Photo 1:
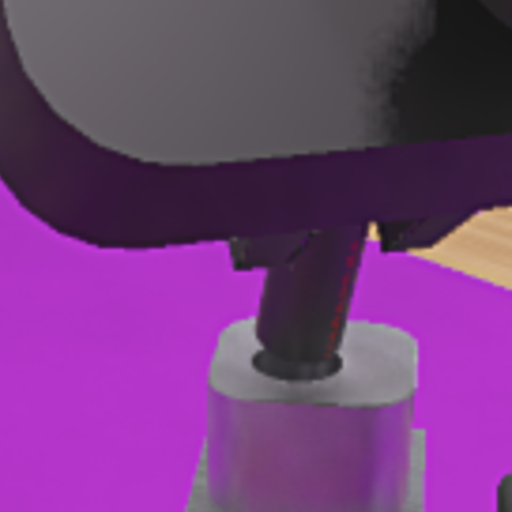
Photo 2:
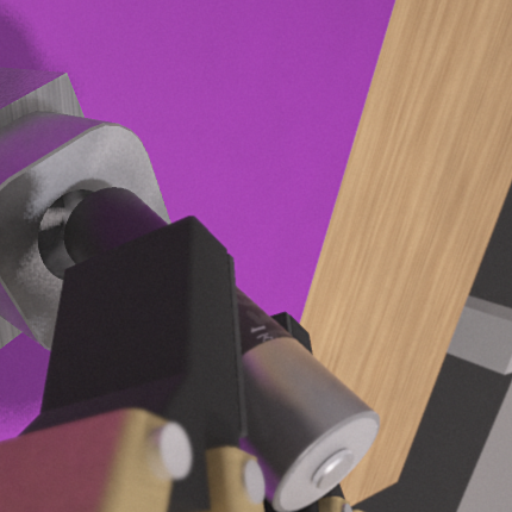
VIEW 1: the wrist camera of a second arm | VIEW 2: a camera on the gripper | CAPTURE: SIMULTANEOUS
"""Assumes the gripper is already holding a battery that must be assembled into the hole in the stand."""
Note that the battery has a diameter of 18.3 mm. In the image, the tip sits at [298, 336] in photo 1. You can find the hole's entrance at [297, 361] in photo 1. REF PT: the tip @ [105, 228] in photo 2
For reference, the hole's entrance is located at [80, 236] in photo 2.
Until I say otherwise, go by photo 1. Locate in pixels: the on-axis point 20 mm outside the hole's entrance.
[300, 269]
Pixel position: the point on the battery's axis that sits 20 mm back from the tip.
[315, 257]
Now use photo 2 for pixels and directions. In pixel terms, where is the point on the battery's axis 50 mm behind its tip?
[259, 390]
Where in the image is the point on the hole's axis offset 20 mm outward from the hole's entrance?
[141, 263]
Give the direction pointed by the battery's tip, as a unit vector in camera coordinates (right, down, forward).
[-0.54, -0.59, 0.60]
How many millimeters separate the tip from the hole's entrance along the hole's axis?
4 mm
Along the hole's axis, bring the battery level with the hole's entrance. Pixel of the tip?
[95, 224]
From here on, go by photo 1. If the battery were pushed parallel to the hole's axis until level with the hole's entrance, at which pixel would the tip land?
[297, 353]
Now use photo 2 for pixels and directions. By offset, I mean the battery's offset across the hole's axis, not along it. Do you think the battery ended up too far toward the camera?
No
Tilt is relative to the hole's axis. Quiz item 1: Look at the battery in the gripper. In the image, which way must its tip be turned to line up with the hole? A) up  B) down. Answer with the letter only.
B
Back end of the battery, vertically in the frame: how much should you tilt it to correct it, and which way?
16.1°, up
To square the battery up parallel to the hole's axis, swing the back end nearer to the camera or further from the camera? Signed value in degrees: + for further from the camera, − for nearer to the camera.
0.6
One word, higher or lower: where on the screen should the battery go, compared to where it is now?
lower
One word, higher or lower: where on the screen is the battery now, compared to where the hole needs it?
higher
